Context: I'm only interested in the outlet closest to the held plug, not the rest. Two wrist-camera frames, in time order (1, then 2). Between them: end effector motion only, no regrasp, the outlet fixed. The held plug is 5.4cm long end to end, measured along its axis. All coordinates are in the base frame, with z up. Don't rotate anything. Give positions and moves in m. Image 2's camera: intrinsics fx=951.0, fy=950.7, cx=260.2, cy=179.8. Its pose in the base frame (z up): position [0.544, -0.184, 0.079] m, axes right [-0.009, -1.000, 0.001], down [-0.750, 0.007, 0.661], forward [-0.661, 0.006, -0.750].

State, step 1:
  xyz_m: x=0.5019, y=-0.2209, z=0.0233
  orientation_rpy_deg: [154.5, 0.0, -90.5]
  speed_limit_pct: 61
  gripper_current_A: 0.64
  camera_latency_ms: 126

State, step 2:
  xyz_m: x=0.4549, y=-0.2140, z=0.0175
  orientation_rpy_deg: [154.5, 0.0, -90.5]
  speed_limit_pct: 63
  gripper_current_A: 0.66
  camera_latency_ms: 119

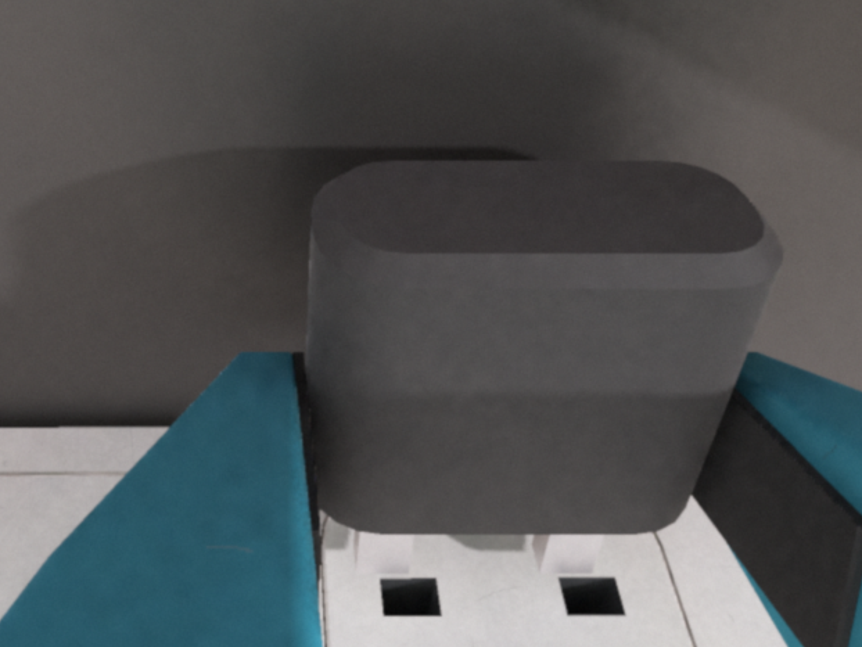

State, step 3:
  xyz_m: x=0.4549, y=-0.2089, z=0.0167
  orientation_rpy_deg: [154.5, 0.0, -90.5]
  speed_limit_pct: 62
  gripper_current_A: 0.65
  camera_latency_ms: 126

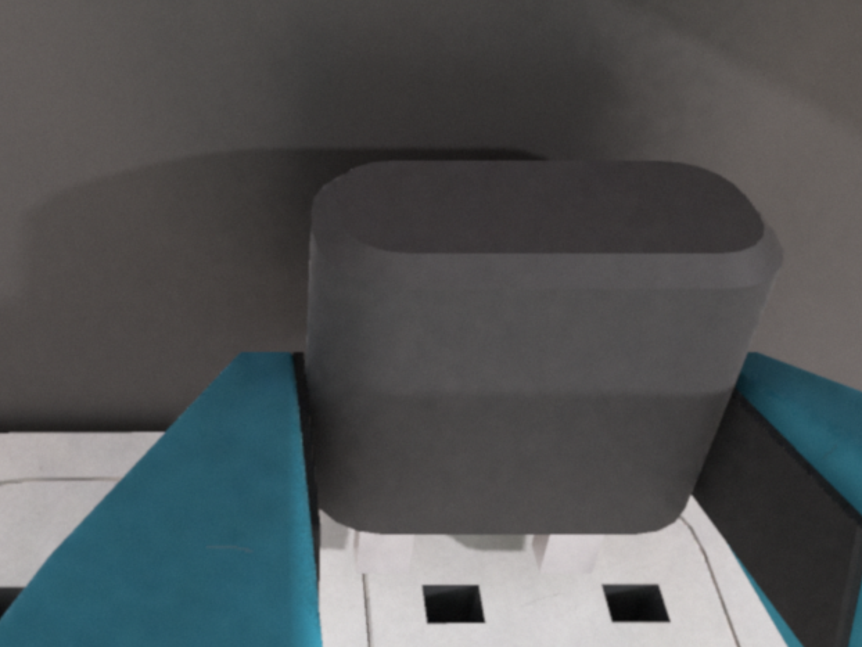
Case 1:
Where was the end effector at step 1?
x=0.5019, y=-0.2209, z=0.0233
